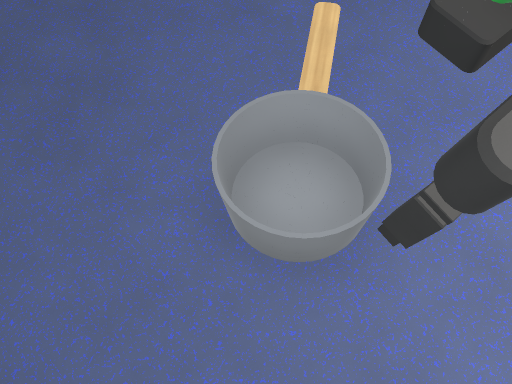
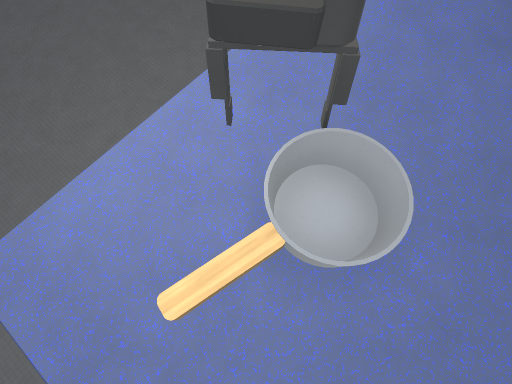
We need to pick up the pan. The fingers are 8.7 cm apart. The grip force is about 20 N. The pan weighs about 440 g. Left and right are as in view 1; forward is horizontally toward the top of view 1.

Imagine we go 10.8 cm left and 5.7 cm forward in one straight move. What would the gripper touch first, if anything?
The pan
